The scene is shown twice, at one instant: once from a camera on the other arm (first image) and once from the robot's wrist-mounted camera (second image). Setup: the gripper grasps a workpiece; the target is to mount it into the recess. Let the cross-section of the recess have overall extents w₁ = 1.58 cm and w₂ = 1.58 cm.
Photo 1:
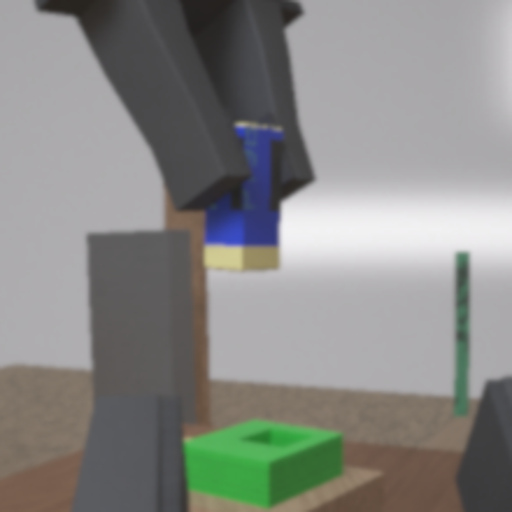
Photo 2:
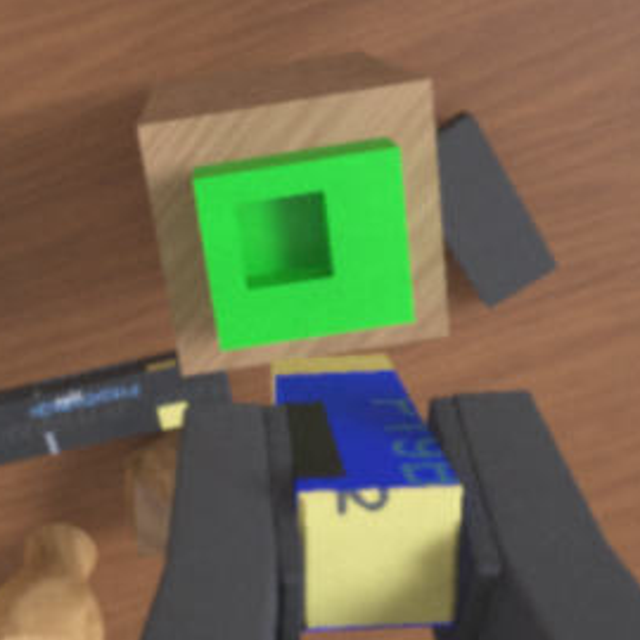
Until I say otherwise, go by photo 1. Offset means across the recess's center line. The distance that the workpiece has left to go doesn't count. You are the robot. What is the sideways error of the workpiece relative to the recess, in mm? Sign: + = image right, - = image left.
-9 mm
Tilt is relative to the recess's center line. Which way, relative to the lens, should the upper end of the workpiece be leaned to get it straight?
Away from the lens
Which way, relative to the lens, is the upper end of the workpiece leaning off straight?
Toward the lens
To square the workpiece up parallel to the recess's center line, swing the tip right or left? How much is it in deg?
2.4° right
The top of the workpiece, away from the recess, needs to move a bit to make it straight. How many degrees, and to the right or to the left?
2.4° to the left
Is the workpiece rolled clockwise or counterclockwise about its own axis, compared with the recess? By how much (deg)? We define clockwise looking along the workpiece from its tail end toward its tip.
6.4° clockwise
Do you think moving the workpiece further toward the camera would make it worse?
No
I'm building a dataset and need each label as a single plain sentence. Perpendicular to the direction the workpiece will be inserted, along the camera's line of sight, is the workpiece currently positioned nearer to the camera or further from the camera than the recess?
It is positioned further from the camera.
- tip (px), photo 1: (242, 269)
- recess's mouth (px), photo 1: (276, 437)
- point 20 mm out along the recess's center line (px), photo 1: (275, 367)
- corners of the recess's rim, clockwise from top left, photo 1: (237, 439), (270, 428), (315, 435), (283, 447)
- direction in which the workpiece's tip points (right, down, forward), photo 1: [-0.02, 0.99, 0.17]
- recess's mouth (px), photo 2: (285, 241)
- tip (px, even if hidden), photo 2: (328, 408)
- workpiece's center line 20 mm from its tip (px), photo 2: (349, 472)
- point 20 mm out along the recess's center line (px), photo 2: (296, 273)
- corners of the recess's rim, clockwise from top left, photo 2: (234, 204), (324, 190), (334, 277), (247, 290)
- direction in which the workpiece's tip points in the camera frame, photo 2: [-0.01, -0.32, 0.95]
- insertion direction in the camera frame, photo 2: [-0.02, -0.36, 0.93]
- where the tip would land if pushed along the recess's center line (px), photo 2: (294, 300)
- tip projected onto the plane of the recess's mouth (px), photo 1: (245, 432)
